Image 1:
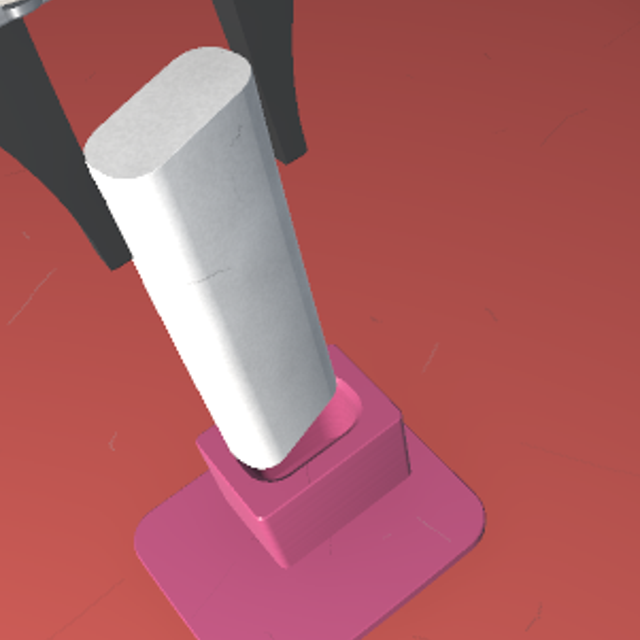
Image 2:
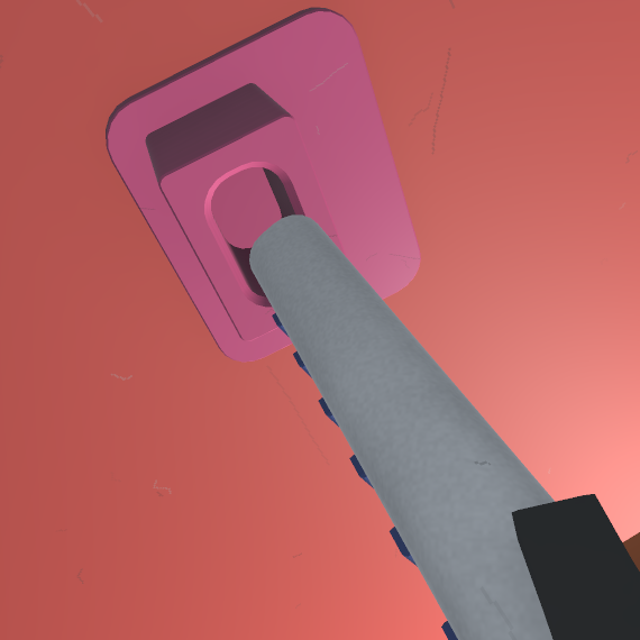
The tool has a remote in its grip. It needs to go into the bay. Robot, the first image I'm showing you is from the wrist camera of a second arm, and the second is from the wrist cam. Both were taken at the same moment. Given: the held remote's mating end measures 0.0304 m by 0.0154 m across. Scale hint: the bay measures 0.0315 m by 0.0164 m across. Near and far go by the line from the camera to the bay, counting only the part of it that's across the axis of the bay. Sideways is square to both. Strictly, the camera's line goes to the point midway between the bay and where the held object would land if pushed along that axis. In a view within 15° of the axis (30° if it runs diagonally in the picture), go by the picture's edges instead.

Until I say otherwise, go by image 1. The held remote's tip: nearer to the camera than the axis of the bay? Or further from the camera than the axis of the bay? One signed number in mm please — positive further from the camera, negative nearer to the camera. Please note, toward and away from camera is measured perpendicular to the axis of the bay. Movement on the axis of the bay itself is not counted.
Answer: -5.2
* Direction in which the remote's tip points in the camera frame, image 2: [-0.26, -0.53, 0.80]

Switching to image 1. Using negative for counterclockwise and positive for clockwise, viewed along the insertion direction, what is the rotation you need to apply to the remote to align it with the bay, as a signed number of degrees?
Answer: +16°

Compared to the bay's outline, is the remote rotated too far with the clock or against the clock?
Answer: against
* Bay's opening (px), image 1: (297, 427)
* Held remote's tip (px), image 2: (312, 279)

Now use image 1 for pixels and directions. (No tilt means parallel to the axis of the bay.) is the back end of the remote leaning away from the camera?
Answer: no

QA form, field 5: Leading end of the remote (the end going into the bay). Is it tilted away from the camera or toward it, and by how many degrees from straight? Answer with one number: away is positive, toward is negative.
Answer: 2°
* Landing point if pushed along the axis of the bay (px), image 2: (289, 244)

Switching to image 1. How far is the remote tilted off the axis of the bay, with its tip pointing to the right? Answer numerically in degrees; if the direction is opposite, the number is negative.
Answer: 1
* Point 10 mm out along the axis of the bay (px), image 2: (277, 258)

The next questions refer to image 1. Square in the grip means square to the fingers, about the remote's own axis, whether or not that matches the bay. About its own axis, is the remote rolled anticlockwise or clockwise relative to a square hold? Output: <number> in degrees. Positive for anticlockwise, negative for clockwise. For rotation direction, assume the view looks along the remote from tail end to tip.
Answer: 17
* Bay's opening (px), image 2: (266, 239)
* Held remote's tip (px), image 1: (282, 412)
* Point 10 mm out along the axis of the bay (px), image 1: (290, 407)
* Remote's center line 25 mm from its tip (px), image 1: (260, 356)
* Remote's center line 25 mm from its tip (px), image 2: (361, 347)
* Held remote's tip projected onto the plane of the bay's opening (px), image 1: (295, 447)

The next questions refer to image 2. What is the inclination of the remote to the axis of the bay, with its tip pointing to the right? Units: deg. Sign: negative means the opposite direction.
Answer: -2

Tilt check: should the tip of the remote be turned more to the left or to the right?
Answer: right

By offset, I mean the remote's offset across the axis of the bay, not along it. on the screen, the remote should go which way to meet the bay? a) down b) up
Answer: b

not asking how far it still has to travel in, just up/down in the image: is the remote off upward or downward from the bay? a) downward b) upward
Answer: a
